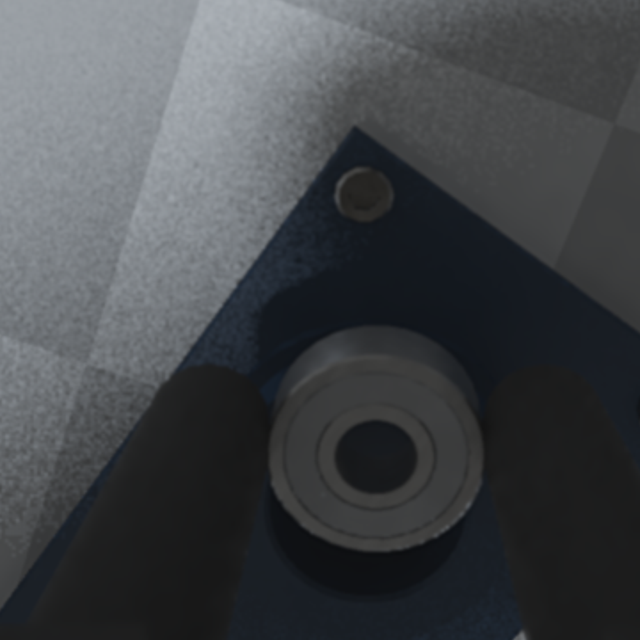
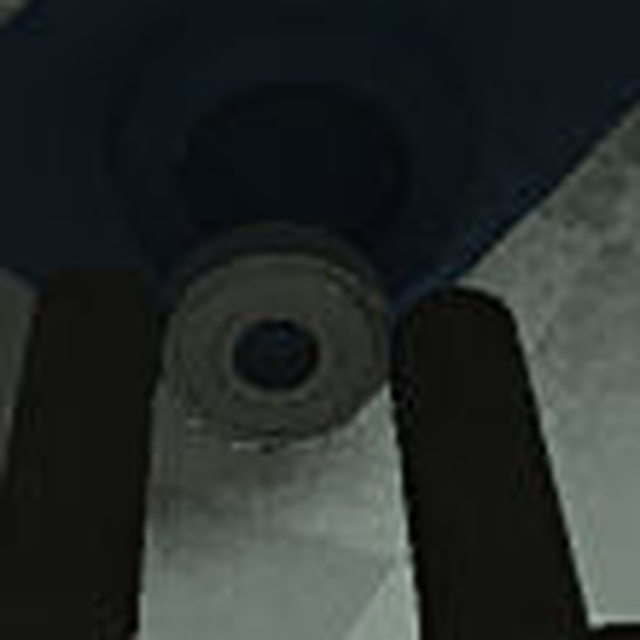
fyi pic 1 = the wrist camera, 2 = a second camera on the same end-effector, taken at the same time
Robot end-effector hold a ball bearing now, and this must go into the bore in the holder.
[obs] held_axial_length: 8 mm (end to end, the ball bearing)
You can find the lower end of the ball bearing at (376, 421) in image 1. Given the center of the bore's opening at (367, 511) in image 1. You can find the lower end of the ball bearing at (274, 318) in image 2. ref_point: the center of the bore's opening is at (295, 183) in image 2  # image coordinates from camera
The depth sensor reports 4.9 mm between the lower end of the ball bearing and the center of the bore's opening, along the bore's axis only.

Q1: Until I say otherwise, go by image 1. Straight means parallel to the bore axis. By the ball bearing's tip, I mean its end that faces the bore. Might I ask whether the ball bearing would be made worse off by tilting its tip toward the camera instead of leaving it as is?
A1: Yes
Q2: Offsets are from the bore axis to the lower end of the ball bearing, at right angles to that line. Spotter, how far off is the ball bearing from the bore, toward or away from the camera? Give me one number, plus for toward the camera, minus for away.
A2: +13.1 mm
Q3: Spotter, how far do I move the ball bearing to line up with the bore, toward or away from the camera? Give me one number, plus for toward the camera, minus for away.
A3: -13.1 mm
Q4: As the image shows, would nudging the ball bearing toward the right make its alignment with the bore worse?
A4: Yes
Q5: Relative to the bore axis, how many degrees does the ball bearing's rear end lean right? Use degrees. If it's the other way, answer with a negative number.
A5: 0
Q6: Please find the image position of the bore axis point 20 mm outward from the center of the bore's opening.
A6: (365, 611)
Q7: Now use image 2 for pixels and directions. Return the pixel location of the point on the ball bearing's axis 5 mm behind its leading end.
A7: (275, 342)
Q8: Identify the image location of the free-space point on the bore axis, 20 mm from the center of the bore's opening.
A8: (302, 283)
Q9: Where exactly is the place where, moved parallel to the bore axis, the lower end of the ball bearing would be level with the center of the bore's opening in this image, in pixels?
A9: (273, 294)
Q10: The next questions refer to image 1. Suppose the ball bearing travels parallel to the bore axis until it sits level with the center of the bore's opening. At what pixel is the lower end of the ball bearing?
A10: (376, 403)
